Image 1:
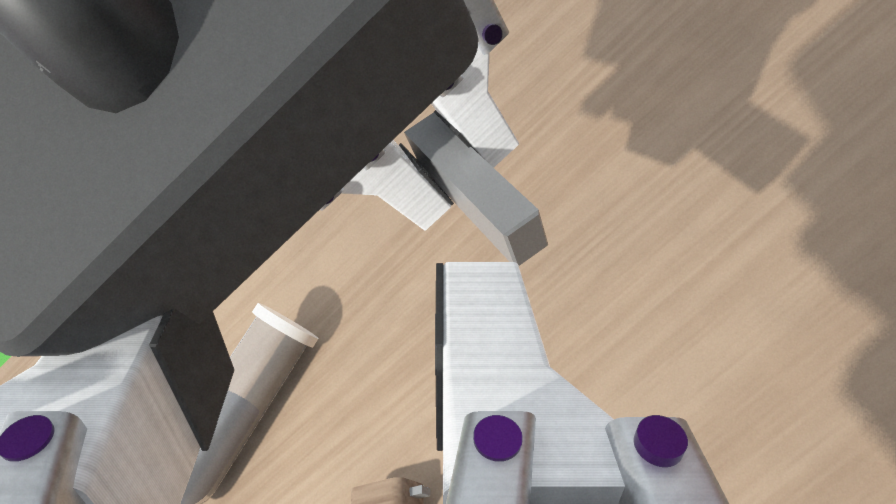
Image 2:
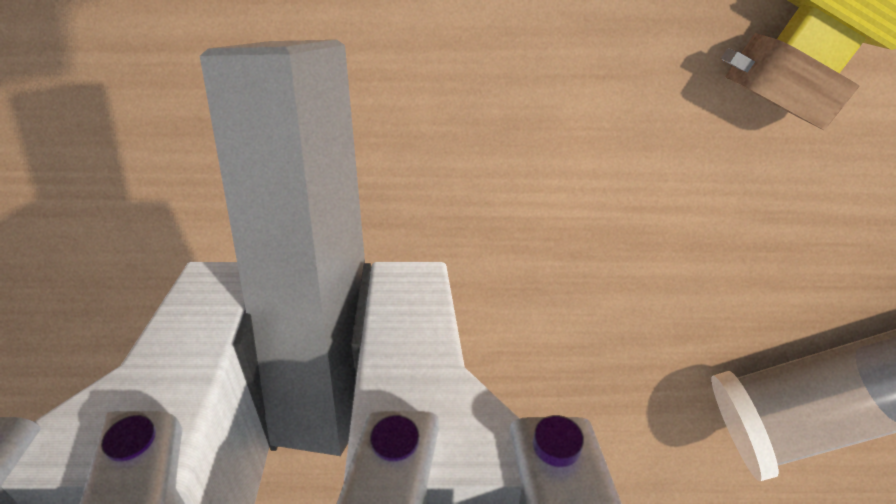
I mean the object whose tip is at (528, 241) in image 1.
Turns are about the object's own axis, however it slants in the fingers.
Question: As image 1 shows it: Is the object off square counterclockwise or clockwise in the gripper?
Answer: clockwise
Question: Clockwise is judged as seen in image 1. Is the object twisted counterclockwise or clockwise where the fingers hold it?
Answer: clockwise
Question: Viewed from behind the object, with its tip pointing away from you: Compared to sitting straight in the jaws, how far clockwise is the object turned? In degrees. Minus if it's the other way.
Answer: -14
